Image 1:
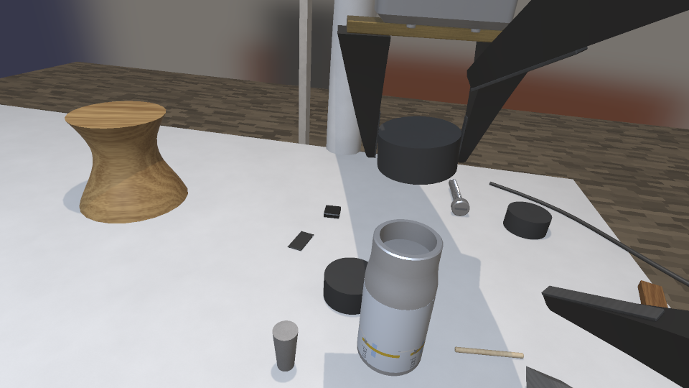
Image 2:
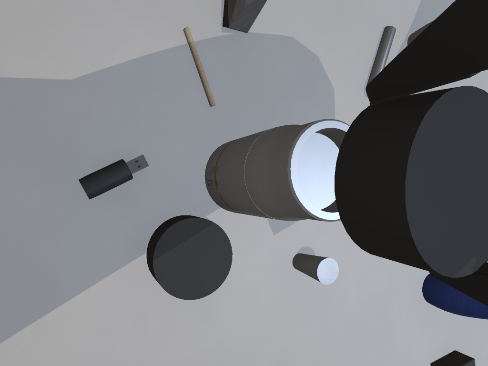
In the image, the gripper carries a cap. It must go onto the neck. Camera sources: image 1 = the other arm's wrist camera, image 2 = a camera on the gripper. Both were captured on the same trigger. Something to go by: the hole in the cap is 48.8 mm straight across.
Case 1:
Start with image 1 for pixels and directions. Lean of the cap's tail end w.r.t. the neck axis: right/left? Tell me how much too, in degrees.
5 degrees left
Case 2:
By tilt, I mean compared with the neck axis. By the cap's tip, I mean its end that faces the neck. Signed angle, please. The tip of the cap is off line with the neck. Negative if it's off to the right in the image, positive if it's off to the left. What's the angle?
-5°
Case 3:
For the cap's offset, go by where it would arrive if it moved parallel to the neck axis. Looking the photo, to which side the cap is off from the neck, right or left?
Left
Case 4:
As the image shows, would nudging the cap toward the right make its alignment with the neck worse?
No
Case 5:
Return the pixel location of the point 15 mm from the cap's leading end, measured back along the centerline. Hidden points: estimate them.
x=417, y=144
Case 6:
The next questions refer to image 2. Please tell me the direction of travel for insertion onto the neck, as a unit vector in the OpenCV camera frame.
[-0.41, 0.01, 0.91]
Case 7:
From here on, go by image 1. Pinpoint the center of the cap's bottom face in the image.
x=416, y=165
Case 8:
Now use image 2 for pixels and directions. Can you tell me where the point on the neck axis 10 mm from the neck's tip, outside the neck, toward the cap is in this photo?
x=347, y=169
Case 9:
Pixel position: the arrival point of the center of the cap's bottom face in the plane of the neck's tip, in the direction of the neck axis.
x=309, y=180
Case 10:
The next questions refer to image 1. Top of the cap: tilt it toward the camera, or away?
Away
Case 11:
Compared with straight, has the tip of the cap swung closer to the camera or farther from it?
farther
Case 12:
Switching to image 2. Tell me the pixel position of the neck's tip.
x=333, y=170
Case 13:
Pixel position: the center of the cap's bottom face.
x=393, y=178
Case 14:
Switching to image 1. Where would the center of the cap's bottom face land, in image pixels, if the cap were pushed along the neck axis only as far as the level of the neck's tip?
x=406, y=226
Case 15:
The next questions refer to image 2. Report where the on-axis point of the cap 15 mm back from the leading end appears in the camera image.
x=436, y=181
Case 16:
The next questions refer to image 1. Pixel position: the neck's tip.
x=408, y=237
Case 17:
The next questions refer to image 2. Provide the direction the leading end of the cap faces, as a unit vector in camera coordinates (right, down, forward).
[-0.49, -0.06, 0.87]
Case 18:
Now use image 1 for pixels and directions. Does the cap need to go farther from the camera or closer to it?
Closer to the camera, by 14 mm.
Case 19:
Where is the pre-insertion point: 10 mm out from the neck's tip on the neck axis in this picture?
x=410, y=225
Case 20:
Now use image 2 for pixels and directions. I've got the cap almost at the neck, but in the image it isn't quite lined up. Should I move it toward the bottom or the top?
top
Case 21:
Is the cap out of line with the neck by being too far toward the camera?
Yes
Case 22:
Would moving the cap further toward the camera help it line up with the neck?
No
